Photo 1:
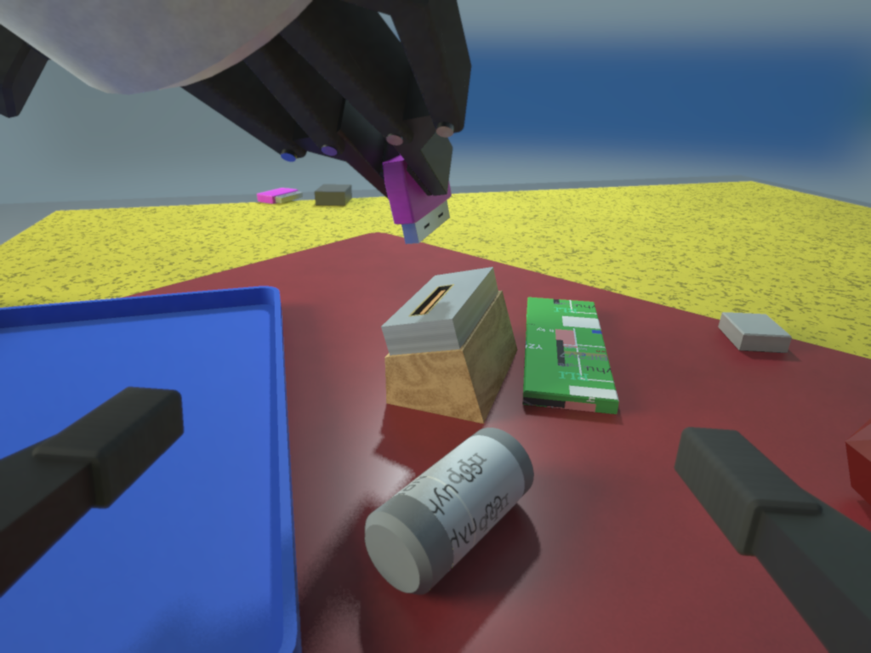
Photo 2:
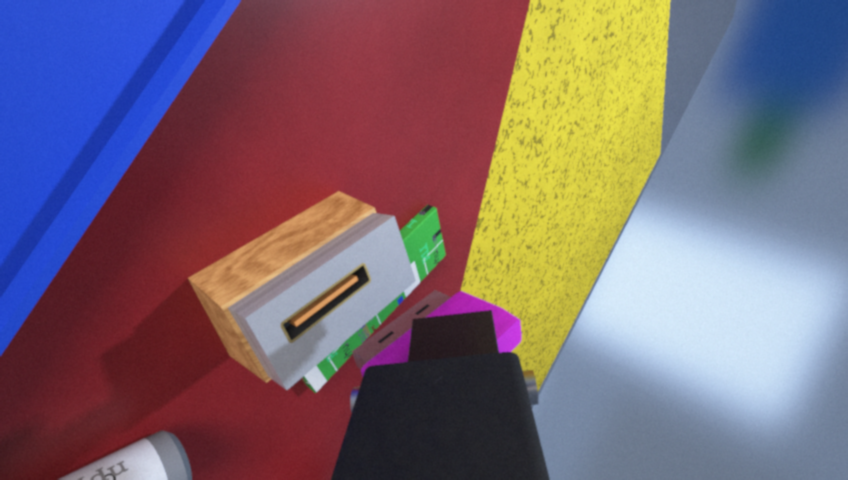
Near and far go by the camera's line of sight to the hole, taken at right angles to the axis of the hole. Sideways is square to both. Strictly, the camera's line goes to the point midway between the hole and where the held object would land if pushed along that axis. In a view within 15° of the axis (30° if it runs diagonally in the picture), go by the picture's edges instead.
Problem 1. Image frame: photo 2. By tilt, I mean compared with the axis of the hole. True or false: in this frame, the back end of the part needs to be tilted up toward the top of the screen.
True

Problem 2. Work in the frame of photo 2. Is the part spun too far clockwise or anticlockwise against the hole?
clockwise

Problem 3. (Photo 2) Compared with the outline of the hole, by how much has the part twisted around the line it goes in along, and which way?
Clockwise, 3.4°.

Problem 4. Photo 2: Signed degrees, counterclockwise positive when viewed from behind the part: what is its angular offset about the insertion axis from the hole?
-3.4

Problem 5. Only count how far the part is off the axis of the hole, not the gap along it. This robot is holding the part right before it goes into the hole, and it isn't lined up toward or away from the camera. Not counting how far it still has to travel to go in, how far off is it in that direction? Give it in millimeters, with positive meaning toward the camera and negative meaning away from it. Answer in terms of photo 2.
-5 mm

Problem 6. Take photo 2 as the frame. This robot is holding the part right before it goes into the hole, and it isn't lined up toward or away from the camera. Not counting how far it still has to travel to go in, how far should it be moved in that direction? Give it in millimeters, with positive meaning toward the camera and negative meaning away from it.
+5 mm

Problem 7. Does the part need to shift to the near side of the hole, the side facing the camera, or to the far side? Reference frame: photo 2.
near
